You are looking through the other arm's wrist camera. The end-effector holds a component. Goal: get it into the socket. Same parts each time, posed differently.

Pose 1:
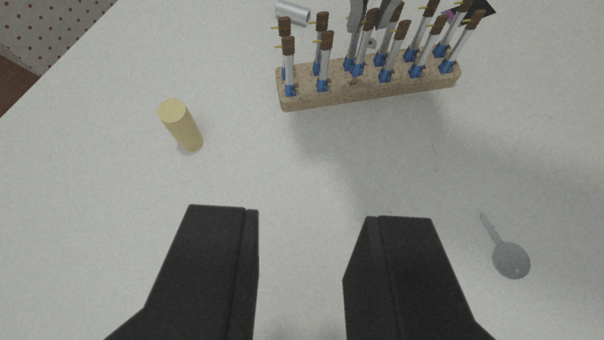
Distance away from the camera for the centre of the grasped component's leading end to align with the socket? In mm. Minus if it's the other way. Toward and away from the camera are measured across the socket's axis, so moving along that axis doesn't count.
0.0
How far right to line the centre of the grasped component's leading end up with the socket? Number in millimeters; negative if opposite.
0.0
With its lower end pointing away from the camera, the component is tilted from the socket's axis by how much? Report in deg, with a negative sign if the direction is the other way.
0
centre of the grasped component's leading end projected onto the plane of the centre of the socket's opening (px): (353, 83)
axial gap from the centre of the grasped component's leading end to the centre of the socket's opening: 0.2 mm

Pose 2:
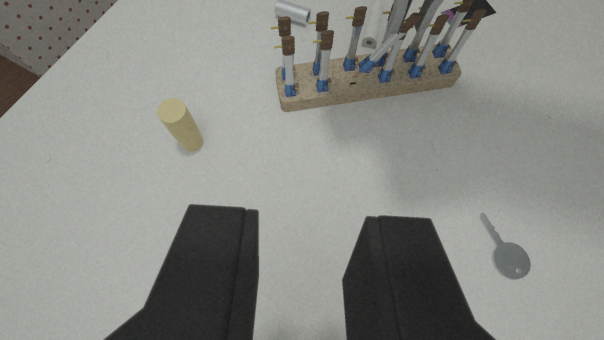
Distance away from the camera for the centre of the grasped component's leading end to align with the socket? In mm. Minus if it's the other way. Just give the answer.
0.1
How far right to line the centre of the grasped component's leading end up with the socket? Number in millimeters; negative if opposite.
0.0
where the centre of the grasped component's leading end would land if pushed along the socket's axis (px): (353, 83)
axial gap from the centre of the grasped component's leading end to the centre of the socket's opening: 7.9 mm

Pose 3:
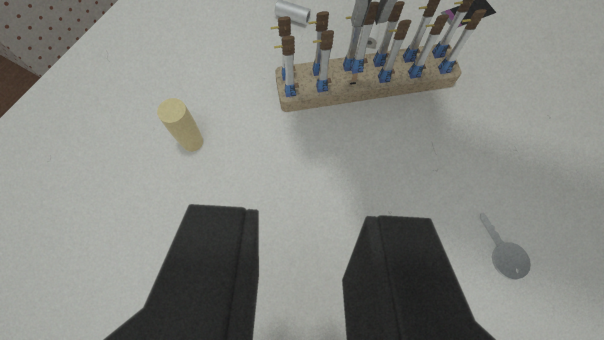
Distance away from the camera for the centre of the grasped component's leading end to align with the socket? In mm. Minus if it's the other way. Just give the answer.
0.0
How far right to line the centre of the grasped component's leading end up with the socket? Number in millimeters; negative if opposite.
0.0
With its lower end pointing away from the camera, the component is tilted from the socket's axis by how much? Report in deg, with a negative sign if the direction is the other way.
0
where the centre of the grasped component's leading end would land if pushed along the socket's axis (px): (353, 83)
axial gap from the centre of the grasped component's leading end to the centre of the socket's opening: 4.6 mm

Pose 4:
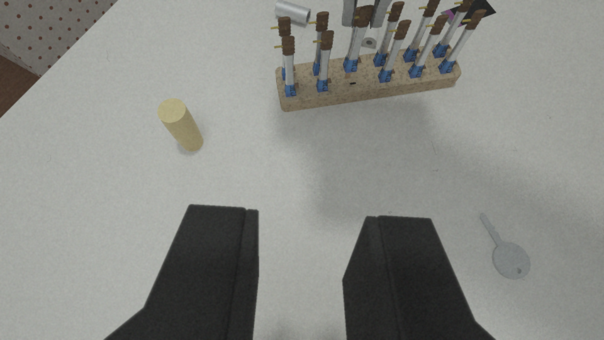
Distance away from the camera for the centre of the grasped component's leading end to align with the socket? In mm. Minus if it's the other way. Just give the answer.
2.7
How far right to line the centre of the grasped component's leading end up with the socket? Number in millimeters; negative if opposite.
5.6
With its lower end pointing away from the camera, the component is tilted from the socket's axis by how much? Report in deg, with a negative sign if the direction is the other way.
4
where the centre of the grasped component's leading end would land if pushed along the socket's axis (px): (345, 84)
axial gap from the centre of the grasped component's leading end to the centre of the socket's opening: 8.7 mm

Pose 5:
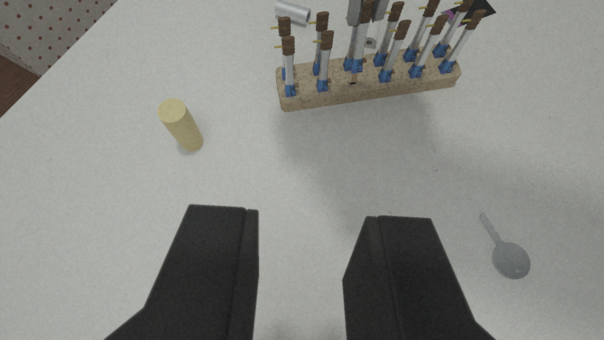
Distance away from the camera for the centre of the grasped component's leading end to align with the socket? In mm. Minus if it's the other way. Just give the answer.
1.4
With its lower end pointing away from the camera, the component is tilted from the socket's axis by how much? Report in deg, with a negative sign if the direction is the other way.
0
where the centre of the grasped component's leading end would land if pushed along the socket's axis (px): (352, 84)
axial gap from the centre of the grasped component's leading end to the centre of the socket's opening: 5.9 mm

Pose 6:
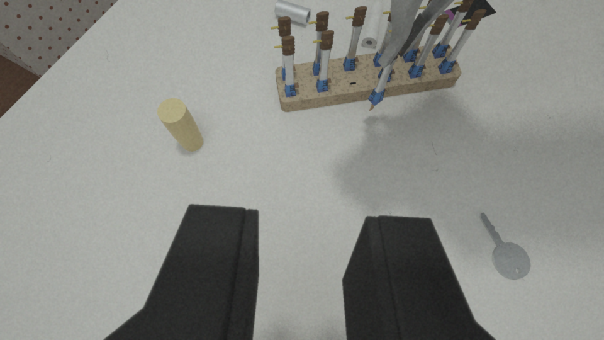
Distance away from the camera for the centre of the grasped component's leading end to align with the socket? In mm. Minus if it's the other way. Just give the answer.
20.7
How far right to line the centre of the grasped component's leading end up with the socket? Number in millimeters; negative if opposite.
-20.2
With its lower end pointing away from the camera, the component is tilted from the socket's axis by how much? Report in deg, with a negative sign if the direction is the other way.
0
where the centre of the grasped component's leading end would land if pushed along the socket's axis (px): (370, 110)
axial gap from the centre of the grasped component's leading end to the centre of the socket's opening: 2.1 mm

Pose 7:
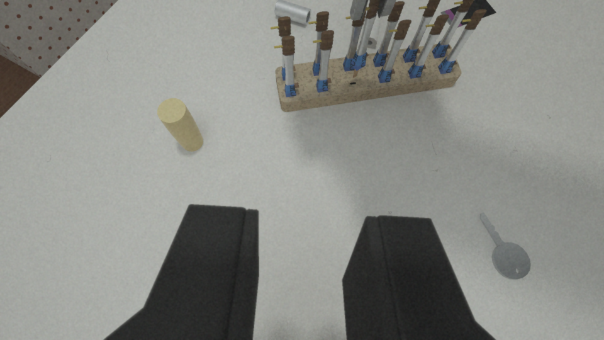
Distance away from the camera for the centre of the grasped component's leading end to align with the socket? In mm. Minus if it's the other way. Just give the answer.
0.2
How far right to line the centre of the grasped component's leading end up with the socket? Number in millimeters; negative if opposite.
-0.1
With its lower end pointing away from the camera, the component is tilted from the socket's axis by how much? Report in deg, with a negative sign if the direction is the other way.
-1
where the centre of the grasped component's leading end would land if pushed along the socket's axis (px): (353, 83)
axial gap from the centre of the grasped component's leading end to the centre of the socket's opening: 9.5 mm

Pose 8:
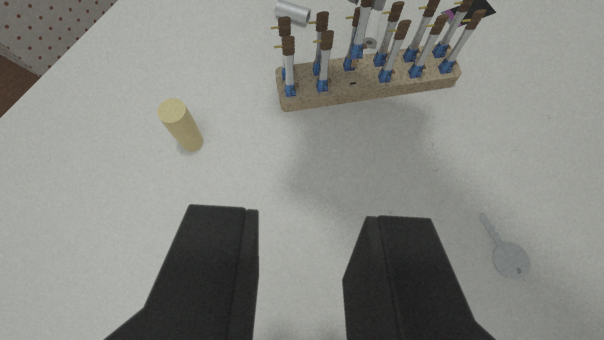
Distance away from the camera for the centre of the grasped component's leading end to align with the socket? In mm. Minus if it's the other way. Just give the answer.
-7.6
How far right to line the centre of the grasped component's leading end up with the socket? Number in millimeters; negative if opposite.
2.8
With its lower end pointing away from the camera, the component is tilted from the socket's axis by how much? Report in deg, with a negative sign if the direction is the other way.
0
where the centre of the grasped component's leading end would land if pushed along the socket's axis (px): (351, 75)
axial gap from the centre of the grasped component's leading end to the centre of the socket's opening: 11.2 mm
